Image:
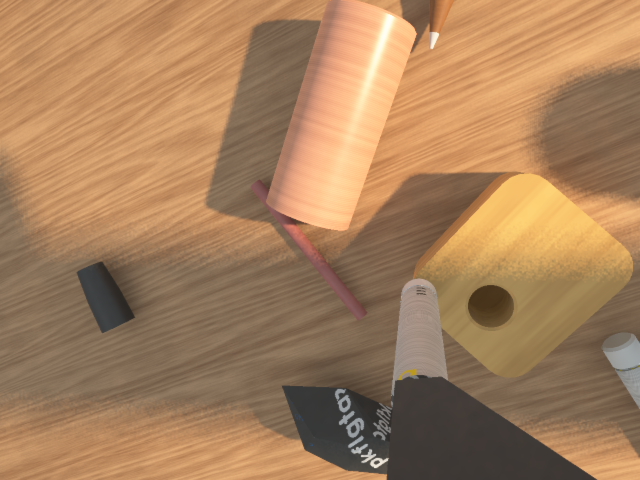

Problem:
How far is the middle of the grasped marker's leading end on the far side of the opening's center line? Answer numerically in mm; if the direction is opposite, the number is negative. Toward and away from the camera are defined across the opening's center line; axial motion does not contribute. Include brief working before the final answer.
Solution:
Leading end at [419, 294], opening at [491, 307]
Gap along the axis ≈ 2.8 mm
Pushed straight in, it lands at [419, 292]
Its miss has a component of 22.3 px toward the camera
Scale that way ≈ 2.76 px/mm
Offset = 22.3 / 2.76 = 8.1 mm
Final answer: -8.1
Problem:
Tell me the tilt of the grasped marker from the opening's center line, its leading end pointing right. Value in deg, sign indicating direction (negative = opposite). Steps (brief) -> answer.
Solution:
Leading end at [419, 294]
50 mm back along its center line: [419, 353]
If it were straight, that would be at [412, 346]
The difference has a component of 5.7 px right
At about 3.98 px/mm, that's 5.7 / 3.98 = 1.4 mm
Its tail end leans asin(1.4 / 50) = 2° that way, so its leading end points left
Final answer: -2
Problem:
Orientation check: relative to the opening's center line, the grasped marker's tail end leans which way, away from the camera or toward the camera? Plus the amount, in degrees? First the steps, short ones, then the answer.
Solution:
If it were straight, the grasped marker would be seen about 15° from end-on
It's seen about 17° from end-on
Its tail end leans 17 - 15 = 2° away from the camera, so its leading end points toward the camera
Final answer: away, 2°
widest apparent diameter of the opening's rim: 46 px
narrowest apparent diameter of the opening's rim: 42 px
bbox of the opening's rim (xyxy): [468, 285, 514, 328]
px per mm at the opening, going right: 3.0
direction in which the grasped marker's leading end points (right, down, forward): [0.18, -0.21, 0.96]
